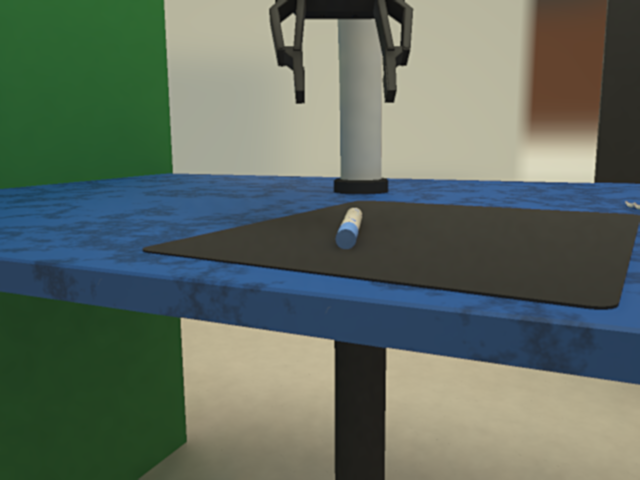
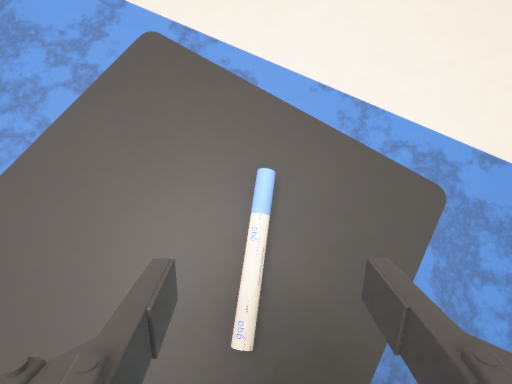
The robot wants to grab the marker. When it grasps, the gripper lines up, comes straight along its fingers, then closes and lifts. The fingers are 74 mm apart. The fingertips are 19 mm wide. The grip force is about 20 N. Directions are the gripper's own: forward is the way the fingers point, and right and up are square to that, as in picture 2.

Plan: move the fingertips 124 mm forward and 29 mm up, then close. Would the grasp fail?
Yes.

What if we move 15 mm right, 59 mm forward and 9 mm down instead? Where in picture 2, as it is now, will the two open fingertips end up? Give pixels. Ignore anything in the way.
(226, 234) and (347, 234)

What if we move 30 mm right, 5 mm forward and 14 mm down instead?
(252, 300) and (423, 299)

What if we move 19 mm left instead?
(127, 279) and (316, 278)

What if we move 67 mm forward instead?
(202, 216) and (321, 216)

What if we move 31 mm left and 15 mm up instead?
(90, 245) and (289, 244)

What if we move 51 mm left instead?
(43, 280) and (236, 279)

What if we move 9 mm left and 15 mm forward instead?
(163, 260) and (330, 259)
